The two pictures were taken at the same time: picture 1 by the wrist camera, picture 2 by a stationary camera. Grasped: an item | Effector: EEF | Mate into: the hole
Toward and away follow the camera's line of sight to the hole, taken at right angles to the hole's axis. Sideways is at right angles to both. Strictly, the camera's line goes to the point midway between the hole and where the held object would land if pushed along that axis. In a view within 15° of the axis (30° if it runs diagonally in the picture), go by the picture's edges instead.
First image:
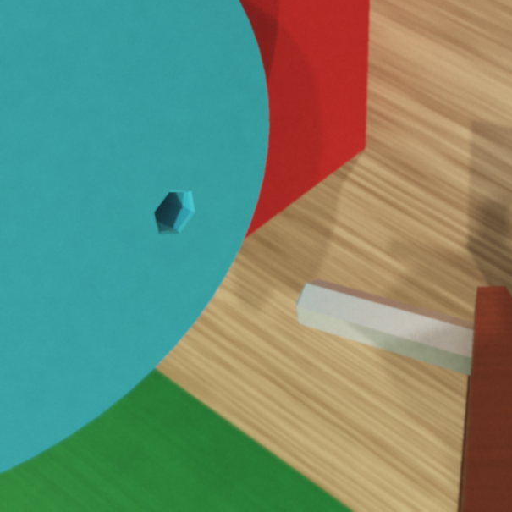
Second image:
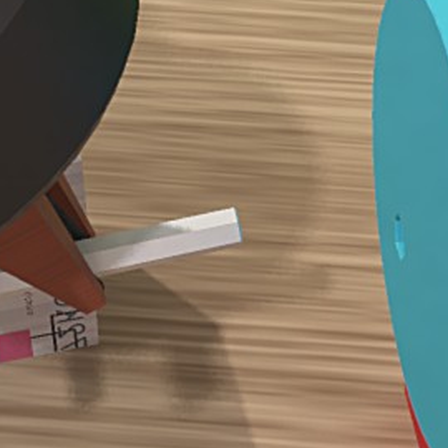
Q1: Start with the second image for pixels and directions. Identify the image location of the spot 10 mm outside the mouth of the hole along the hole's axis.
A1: (348, 241)

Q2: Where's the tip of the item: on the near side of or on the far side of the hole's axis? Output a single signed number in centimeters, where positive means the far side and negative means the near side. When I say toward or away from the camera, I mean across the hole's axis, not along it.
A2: 0.1

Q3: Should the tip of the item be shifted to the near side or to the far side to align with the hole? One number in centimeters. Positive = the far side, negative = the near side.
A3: -0.1

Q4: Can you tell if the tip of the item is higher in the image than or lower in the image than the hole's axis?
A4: Higher

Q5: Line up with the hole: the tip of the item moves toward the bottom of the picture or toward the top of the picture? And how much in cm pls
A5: Down, 0.5 cm

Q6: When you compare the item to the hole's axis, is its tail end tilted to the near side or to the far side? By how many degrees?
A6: Far side, 2°

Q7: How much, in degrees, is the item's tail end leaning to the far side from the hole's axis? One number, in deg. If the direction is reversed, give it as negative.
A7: 2

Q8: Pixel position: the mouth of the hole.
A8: (399, 236)

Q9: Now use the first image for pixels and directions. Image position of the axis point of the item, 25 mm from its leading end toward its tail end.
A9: (450, 342)

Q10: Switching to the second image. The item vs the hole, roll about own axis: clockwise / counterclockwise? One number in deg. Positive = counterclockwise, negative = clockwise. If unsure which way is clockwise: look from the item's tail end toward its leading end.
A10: 1

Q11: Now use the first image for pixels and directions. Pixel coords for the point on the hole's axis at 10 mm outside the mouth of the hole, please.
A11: (217, 229)

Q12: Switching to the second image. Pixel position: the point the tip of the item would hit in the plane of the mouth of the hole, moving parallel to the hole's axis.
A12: (395, 211)

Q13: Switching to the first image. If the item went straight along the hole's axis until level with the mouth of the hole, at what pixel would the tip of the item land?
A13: (168, 239)

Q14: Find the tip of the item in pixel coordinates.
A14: (306, 300)

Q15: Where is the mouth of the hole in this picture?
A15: (175, 212)

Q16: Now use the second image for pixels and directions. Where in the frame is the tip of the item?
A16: (239, 226)

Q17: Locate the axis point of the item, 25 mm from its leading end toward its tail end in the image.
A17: (111, 254)

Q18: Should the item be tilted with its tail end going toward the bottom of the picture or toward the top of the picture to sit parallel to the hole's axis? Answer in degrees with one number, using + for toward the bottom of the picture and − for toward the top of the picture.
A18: -6

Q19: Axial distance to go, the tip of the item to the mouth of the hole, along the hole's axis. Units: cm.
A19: 3.1 cm

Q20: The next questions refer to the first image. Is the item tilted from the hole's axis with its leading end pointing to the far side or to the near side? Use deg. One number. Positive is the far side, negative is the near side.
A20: -2

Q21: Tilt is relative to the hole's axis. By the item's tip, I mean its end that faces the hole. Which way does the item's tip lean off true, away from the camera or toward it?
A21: Toward
